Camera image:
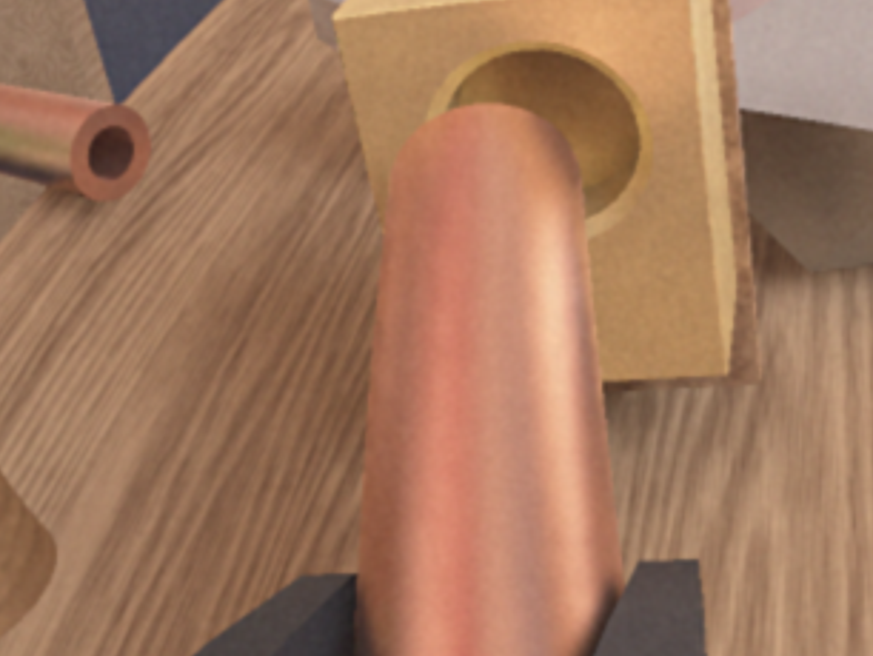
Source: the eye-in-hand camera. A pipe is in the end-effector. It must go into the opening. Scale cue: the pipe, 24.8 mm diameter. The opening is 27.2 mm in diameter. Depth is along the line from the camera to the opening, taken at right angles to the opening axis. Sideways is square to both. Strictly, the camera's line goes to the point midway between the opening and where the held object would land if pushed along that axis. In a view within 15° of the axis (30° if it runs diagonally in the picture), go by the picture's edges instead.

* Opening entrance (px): (537, 147)
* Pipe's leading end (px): (485, 187)
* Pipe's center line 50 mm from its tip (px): (486, 453)
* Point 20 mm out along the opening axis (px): (509, 220)
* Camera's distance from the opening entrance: 18.9 cm
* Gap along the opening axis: 10.6 mm
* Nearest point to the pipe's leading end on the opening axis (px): (523, 184)
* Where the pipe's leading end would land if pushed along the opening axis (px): (501, 151)
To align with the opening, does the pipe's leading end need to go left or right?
Right
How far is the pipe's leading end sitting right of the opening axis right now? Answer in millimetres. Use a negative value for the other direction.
-4.4
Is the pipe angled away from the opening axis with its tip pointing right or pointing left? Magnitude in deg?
Left, 11.9°
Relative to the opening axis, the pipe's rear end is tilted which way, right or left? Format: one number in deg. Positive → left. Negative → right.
-11.9
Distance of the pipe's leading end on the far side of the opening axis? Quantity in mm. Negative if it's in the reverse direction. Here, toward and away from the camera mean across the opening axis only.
2.5
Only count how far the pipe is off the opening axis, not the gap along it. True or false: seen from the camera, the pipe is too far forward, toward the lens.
False
